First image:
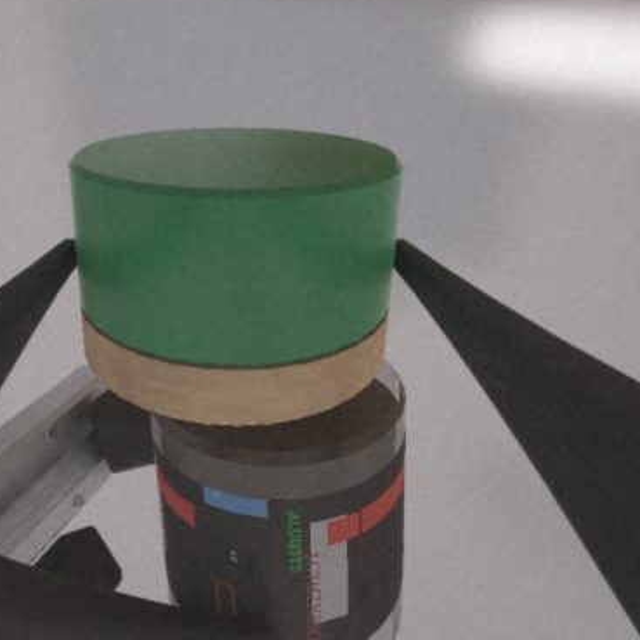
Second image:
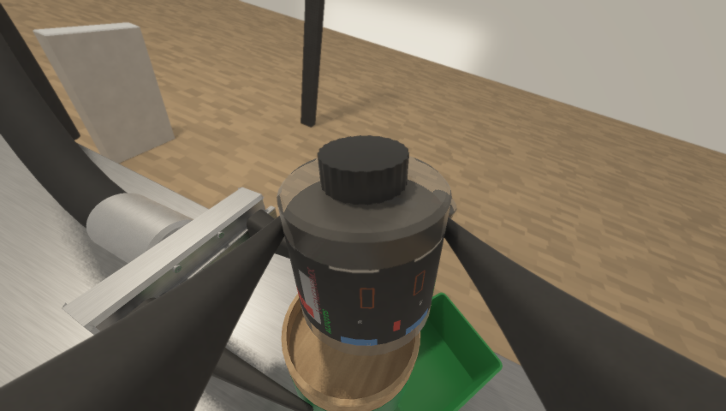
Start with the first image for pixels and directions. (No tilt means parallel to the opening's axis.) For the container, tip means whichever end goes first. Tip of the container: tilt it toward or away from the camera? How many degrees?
Toward, 4°
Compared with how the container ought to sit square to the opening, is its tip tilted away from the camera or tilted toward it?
Away from the camera
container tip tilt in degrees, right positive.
-4
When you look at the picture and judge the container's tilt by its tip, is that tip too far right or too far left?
The tip is too far left.
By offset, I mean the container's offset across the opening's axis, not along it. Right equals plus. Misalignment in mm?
10.4 mm
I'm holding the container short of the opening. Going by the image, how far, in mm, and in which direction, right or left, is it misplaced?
10.4 mm, right
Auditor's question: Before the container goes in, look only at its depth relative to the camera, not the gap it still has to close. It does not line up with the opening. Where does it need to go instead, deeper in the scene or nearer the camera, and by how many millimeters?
Nearer the camera, 3.4 mm
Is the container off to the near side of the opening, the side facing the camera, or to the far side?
far
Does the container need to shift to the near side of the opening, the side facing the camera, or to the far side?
near
